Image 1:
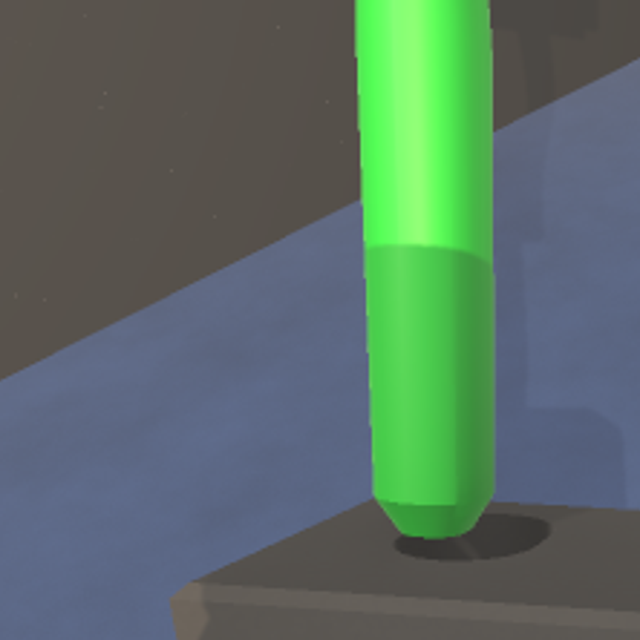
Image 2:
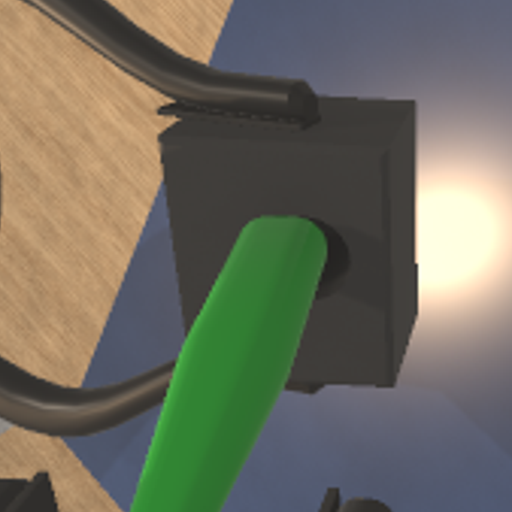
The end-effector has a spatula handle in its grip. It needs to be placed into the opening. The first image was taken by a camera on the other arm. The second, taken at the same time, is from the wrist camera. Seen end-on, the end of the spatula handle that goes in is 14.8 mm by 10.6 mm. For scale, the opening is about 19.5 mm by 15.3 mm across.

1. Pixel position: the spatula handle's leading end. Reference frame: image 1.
(437, 529)

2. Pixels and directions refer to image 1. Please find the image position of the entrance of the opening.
(476, 535)

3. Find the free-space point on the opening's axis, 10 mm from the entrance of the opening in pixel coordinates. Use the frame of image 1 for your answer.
(469, 445)

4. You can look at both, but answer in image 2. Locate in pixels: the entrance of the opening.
(295, 258)

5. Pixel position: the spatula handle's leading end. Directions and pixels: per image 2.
(287, 237)

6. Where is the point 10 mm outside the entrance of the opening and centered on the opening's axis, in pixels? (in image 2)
(282, 279)

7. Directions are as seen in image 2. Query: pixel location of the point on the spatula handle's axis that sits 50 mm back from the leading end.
(231, 374)

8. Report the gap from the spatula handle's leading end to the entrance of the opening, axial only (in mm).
1 mm

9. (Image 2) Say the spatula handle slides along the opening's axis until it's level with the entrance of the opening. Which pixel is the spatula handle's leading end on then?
(288, 236)

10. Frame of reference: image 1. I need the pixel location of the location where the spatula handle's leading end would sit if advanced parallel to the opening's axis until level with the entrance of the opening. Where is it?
(437, 535)

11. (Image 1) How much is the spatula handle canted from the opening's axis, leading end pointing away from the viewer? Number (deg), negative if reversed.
-3

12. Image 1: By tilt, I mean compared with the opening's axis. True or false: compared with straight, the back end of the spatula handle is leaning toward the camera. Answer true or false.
false

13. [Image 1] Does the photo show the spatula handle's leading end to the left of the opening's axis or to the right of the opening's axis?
left

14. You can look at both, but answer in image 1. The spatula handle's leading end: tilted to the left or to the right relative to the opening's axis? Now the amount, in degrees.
left, 4°

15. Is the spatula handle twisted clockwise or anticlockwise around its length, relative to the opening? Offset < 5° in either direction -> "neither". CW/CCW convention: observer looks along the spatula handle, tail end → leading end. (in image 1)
neither

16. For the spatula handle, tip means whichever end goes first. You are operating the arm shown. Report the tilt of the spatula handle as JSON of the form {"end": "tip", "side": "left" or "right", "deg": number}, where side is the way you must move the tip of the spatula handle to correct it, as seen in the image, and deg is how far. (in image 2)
{"end": "tip", "side": "right", "deg": 4}

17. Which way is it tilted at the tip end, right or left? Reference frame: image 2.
left

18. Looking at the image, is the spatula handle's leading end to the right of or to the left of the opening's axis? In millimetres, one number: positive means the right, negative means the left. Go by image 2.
-1
